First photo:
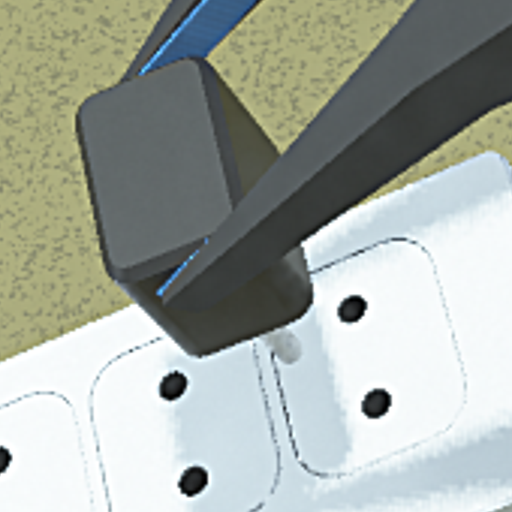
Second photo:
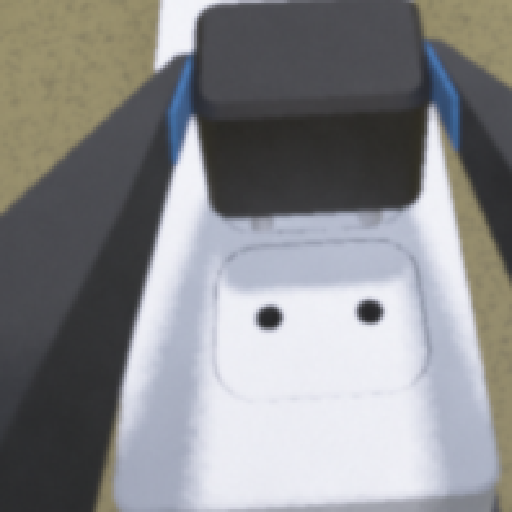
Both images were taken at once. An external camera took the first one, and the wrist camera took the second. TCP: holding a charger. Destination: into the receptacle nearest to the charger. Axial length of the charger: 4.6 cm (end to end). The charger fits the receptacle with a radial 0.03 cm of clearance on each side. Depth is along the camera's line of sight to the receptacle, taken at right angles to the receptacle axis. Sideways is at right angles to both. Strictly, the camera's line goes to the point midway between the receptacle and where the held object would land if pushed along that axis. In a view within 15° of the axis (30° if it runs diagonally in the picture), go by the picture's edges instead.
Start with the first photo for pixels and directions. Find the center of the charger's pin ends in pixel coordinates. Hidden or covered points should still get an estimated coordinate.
(279, 303)

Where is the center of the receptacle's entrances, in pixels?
(364, 356)

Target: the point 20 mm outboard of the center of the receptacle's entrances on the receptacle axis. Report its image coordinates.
(312, 306)

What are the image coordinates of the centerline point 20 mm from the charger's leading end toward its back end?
(228, 245)

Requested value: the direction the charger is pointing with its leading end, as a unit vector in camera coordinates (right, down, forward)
[0.25, 0.40, 0.88]

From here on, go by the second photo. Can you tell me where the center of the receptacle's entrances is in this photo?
(319, 314)

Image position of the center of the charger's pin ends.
(316, 220)

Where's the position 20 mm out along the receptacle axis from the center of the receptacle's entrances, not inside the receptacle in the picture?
(316, 253)

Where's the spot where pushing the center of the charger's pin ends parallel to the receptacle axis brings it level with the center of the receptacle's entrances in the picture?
(319, 295)

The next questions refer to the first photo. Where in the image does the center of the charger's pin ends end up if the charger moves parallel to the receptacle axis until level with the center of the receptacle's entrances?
(343, 363)

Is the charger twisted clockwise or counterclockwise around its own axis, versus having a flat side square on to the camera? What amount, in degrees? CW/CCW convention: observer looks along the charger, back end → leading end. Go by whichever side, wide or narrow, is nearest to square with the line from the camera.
23° clockwise

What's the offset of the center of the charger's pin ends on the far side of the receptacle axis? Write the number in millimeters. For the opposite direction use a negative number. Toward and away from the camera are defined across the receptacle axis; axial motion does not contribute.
2

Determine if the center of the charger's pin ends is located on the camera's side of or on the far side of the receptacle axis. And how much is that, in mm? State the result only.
2 mm to the far side

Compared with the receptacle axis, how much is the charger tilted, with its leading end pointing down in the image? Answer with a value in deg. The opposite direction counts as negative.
3

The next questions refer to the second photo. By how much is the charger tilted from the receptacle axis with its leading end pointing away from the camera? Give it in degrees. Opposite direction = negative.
3

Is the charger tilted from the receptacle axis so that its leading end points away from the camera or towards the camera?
away
